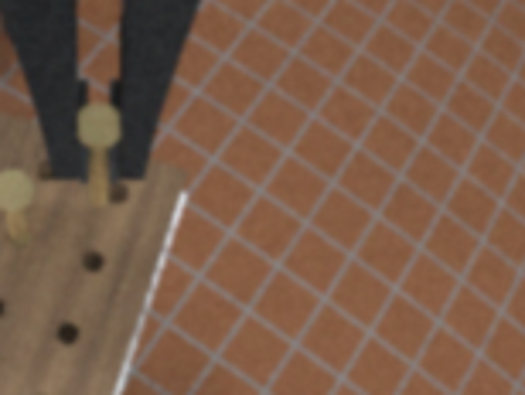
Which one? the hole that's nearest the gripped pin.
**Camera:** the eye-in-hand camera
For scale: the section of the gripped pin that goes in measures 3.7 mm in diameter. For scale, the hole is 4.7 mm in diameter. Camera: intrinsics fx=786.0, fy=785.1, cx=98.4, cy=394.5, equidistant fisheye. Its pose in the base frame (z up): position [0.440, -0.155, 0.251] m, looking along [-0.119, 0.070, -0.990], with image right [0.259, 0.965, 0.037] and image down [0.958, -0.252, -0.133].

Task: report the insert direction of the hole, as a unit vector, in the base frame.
[0.00, 0.00, -1.00]

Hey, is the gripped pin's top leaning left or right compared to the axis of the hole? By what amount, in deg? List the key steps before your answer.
Tip at (98, 207)
30 mm back along its center line: (98, 149)
If it were straight, that would be at (105, 148)
The difference has a component of 6.0 px left
At about 5.53 px/mm, that's 6.0 / 5.53 = 1.1 mm
Its top leans asin(1.1 / 30) = 2° that way, so its tip points right
=> 2 deg left

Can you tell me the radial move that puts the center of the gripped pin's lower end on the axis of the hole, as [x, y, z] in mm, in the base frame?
[-2.4, 4.9, 0.0]

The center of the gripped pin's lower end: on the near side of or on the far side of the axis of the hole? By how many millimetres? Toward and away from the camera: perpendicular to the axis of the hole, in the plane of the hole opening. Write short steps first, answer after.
Tip at (98, 207), hole at (117, 193)
Gap along the axis ≈ 0.2 mm
Pushed straight in, it lands at (98, 207)
Its miss has a component of 16.9 px to the near side
Scale that way ≈ 4.21 px/mm
Offset = 16.9 / 4.21 = 4.0 mm
=> 4.0 mm to the near side

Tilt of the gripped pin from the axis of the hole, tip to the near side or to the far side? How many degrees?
1 deg to the far side

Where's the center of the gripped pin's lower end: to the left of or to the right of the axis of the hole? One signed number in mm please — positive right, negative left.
-3.6

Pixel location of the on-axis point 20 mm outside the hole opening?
(123, 154)

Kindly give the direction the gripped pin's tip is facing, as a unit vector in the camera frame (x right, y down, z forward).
[0.00, 0.13, 0.99]

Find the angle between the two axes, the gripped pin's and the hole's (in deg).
2
